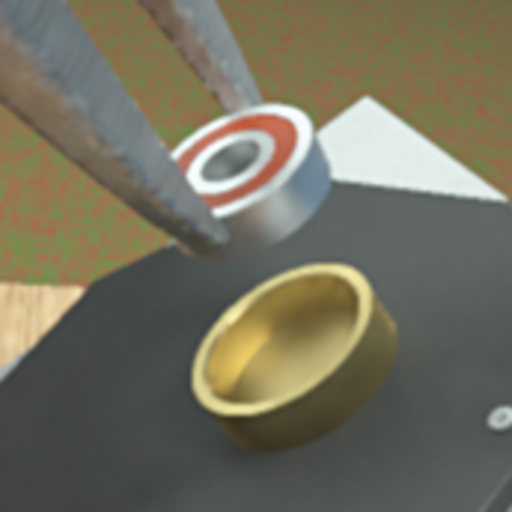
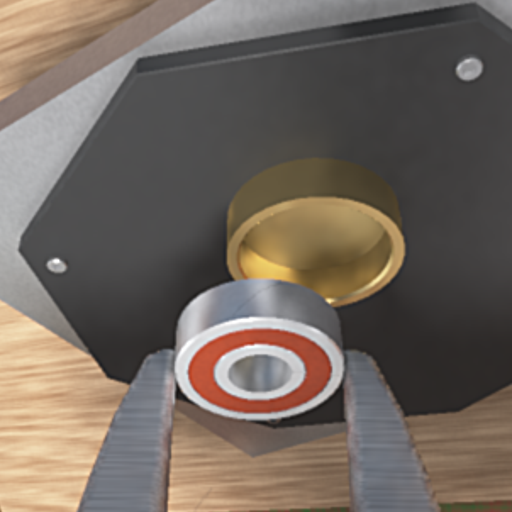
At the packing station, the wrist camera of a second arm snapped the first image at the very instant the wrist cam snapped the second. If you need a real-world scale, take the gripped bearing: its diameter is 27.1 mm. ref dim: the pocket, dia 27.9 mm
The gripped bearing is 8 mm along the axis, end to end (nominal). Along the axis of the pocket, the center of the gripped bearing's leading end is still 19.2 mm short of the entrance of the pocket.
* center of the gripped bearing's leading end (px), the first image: (251, 201)
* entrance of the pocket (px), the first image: (279, 336)
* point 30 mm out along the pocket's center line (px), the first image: (180, 199)
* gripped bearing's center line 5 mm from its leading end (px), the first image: (238, 176)
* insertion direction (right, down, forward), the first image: [0.52, 0.68, 0.52]
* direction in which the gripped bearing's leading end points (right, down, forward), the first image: [0.43, 0.69, 0.58]
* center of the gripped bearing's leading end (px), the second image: (258, 334)
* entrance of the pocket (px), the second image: (315, 258)
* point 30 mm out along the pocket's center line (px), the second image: (323, 402)
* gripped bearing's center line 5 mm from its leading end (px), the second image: (259, 358)
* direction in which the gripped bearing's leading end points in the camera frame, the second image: [-0.02, -0.77, 0.64]
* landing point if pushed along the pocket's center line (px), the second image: (258, 245)
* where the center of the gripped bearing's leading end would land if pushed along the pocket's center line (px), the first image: (310, 286)

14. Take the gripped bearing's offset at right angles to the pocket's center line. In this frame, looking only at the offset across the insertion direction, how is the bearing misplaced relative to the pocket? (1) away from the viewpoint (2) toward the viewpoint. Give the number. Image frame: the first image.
1

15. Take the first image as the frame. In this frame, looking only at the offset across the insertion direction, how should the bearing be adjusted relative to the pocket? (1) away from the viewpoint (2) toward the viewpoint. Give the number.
2

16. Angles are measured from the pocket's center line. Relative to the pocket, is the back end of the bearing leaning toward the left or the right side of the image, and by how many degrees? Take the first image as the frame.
Toward the right side, 5 degrees

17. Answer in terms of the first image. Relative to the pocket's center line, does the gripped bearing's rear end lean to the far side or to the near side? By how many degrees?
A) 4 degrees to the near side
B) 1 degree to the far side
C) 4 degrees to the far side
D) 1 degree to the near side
A

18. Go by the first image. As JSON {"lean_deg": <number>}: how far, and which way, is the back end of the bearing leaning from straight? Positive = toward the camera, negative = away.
{"lean_deg": 4}
